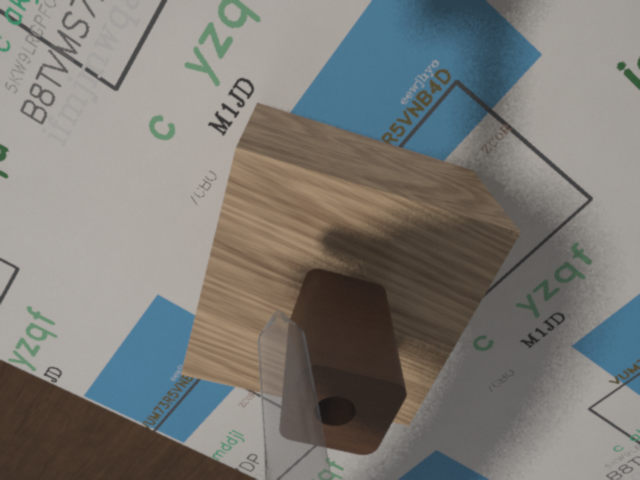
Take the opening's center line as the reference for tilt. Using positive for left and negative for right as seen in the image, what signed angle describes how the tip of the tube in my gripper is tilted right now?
9°
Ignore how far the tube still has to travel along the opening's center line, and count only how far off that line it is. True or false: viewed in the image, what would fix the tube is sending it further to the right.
True
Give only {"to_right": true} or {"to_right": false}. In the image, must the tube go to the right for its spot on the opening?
{"to_right": true}
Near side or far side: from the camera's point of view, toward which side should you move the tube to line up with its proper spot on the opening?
Far side
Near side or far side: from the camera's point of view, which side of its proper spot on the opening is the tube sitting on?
Near side
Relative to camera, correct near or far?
Far
